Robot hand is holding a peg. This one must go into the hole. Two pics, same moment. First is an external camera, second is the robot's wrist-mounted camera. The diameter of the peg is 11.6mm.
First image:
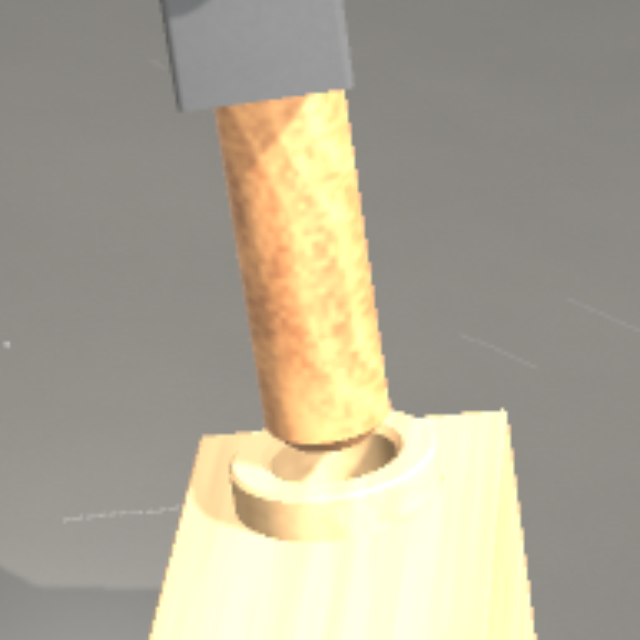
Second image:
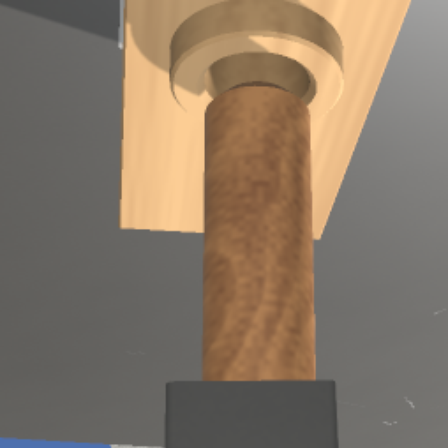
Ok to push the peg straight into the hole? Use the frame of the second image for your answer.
Yes. It's lined up and straight, so push it straight in.

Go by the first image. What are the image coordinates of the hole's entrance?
[332, 451]

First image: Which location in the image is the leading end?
[329, 433]

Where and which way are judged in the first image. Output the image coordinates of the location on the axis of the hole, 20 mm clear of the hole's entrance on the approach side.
[302, 251]

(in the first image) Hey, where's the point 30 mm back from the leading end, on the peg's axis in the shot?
[283, 128]

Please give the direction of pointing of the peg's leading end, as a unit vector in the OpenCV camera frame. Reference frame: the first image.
[0.14, 0.90, 0.42]

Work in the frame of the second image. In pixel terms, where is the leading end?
[257, 102]

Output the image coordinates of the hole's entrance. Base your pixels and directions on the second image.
[256, 88]

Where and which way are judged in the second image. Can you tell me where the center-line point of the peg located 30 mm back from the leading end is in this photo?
[258, 356]

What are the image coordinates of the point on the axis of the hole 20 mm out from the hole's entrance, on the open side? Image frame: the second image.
[258, 252]

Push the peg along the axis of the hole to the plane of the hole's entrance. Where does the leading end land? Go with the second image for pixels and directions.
[257, 88]

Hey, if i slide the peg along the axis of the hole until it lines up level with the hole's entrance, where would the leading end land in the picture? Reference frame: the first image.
[332, 451]
